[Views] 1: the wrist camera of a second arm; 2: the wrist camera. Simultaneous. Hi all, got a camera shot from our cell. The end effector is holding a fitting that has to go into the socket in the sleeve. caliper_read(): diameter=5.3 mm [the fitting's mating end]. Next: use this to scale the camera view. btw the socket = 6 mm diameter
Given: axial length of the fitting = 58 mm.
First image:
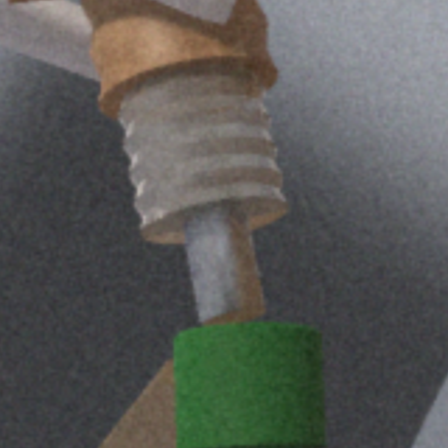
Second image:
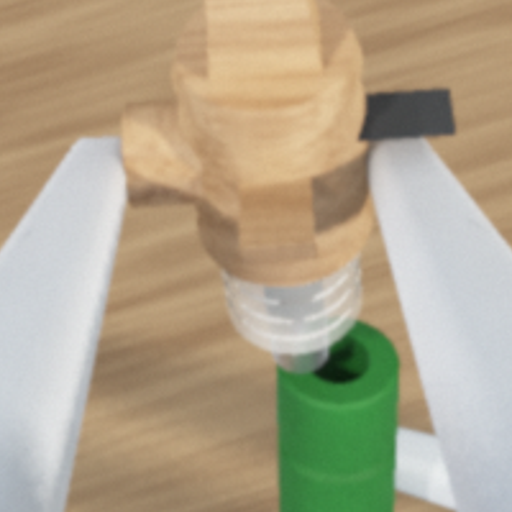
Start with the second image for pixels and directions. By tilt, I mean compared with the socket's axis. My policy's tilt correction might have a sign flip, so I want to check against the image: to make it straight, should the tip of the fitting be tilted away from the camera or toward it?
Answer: The tip should be tilted toward the camera.

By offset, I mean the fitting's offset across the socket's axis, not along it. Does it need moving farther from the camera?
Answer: Yes.

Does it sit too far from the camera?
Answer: No.

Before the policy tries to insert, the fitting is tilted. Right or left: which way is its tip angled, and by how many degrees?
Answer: Right, 4 degrees

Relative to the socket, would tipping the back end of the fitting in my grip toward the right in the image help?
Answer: Yes

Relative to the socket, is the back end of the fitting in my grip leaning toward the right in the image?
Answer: No

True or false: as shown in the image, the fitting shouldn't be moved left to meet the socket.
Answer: True

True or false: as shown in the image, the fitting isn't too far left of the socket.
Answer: False

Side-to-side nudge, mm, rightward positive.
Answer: 3 mm
